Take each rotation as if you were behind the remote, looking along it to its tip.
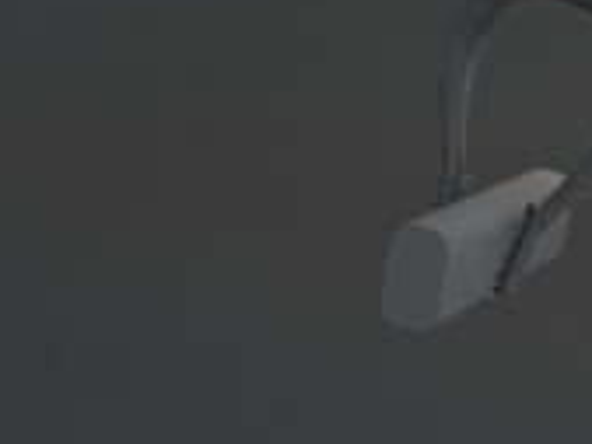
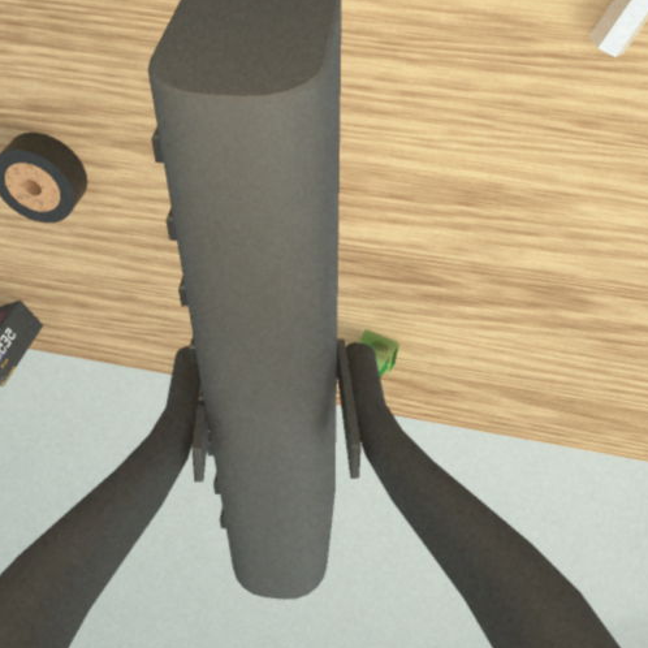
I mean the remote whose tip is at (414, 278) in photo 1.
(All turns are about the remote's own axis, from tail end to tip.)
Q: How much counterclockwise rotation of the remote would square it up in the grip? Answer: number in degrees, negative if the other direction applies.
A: 9
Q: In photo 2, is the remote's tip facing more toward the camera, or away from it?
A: Away
